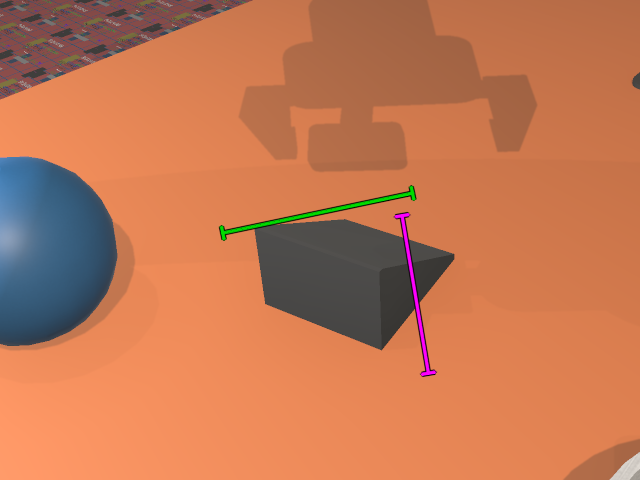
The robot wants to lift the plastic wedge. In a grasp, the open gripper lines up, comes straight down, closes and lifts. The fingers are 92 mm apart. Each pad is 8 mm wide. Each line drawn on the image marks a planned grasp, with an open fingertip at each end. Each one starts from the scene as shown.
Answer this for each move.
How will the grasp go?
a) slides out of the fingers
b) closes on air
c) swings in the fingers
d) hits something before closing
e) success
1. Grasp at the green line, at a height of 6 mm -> b
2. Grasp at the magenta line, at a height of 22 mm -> a
